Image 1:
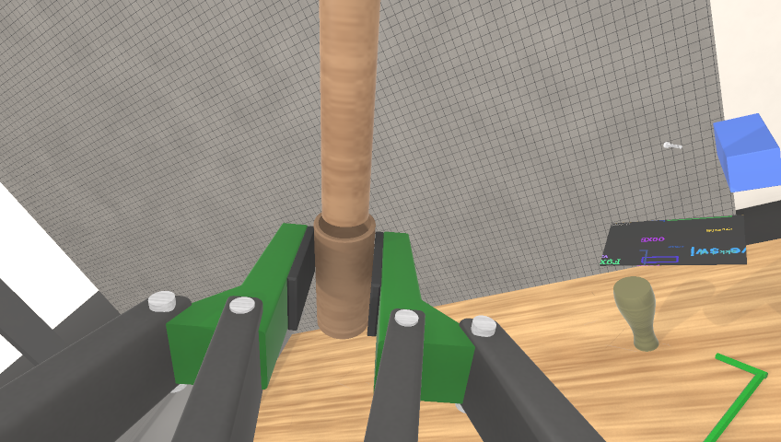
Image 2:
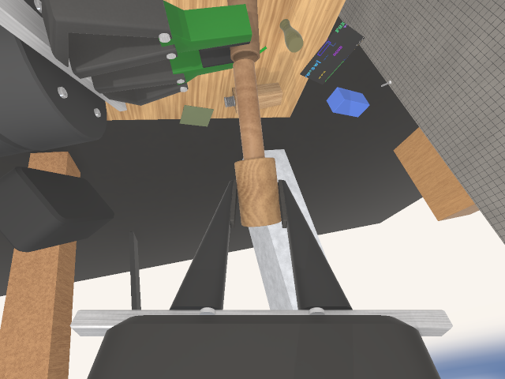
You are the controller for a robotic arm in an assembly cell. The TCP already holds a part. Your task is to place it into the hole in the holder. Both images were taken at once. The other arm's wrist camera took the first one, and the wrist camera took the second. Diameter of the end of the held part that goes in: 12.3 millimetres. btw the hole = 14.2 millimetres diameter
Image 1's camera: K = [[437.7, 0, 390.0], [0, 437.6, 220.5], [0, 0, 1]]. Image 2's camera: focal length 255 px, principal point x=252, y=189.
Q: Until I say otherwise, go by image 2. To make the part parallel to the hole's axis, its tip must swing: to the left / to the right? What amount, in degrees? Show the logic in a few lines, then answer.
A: Tip at x=243, y=64
50 mm back along its center line: x=253, y=152
If it were straight, that would be at x=248, y=152
The difference has a component of 5.0 px to the right
At about 1.75 px/mm, that's 5.0 / 1.75 = 2.9 mm
Its rear end leans asin(2.9 / 50) = 3° that way, so its tip points to the left
=> 3° right

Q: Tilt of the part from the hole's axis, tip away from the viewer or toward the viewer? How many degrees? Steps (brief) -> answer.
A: If it were straight, the part would be seen about 65° from end-on
It's seen about 65° from end-on
Its rear end leans 65 - 65 = 0°
=> 0°
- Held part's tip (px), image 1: x=345, y=214
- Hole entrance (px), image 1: x=344, y=222
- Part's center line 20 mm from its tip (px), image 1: x=346, y=143
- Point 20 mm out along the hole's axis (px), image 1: x=346, y=156
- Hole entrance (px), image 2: x=245, y=57
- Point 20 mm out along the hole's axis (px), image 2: x=247, y=93
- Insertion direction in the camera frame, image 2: [-0.06, -1.00, -0.02]
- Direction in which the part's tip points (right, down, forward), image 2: [-0.11, -0.99, -0.02]
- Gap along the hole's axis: 3.6 mm
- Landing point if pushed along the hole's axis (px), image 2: x=243, y=57
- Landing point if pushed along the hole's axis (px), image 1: x=345, y=225

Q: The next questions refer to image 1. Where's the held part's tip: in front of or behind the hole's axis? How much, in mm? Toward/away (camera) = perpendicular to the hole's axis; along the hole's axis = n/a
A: 1.3 mm in front
